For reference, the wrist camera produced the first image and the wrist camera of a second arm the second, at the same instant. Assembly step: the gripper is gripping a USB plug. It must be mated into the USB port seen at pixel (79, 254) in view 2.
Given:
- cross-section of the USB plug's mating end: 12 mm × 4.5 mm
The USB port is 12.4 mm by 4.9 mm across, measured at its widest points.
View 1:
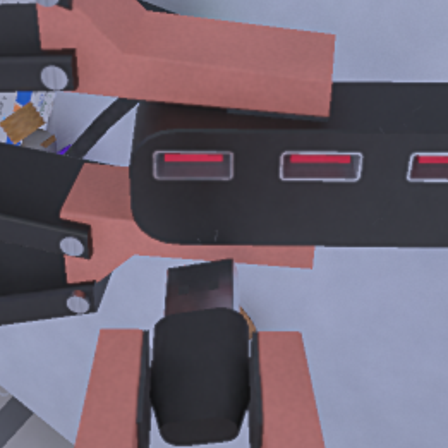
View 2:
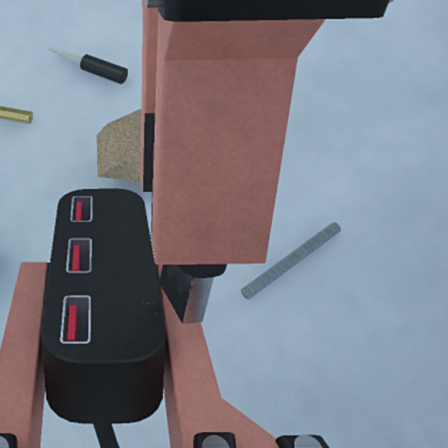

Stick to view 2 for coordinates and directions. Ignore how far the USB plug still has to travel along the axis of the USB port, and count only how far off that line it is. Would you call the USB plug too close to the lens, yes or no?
Yes
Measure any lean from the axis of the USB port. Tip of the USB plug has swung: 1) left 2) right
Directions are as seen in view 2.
1
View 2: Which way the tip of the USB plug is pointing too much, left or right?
It points too much to the left.
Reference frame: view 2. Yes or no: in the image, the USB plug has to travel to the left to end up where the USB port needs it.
Yes
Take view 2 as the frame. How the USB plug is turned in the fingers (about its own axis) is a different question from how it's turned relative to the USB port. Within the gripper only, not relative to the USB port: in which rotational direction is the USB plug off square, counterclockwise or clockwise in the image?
Counterclockwise
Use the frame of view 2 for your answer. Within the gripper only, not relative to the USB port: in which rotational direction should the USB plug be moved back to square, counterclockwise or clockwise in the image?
Clockwise
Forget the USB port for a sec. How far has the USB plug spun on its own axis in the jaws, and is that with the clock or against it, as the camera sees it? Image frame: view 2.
15.8 degrees against the clock
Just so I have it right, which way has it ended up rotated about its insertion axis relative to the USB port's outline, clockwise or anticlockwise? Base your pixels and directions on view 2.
Anticlockwise
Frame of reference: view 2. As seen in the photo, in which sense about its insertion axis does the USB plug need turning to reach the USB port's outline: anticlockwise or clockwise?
clockwise
